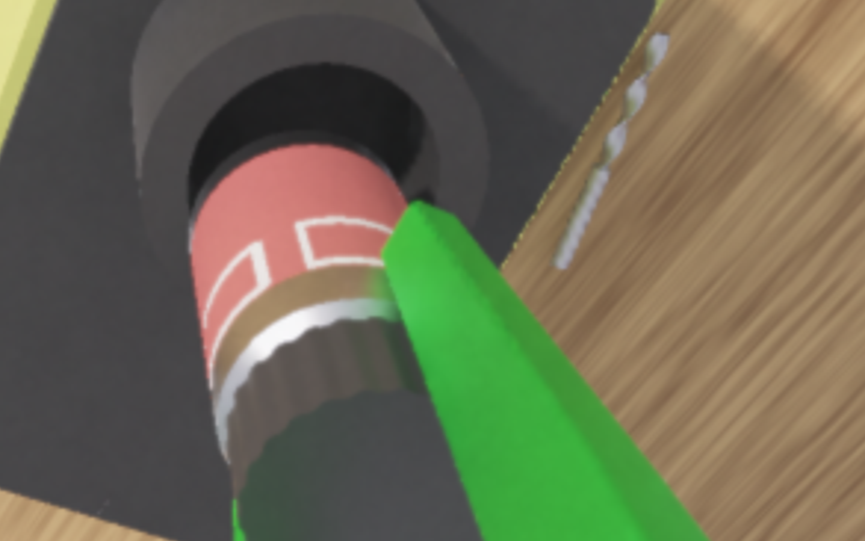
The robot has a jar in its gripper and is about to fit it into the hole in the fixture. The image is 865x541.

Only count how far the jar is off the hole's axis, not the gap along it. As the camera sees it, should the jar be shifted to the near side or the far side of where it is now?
the near side
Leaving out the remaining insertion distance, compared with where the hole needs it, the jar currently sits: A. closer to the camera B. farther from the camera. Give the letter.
B
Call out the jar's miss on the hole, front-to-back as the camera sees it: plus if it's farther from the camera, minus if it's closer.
+4 mm
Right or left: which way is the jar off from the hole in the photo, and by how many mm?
Left, 3 mm
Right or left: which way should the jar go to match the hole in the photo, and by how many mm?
Right, 3 mm
